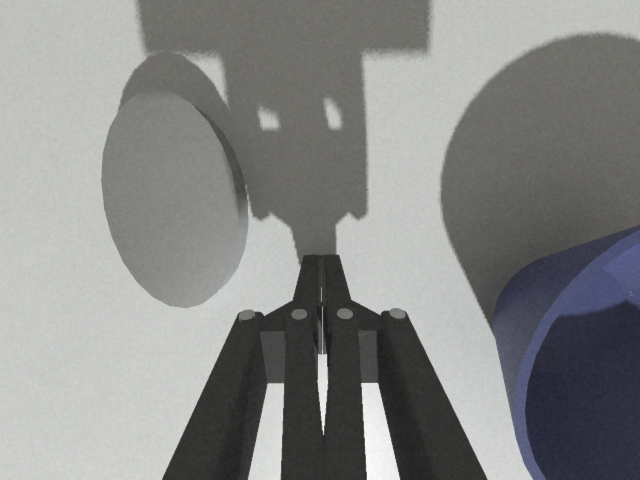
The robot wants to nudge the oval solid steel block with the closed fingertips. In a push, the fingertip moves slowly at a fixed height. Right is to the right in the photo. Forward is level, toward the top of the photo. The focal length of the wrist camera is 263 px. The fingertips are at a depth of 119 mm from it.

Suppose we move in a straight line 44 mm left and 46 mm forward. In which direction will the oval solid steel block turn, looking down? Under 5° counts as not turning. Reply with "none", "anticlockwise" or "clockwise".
anticlockwise

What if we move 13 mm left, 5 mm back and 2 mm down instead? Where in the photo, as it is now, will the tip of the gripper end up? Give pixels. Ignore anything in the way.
(293, 285)
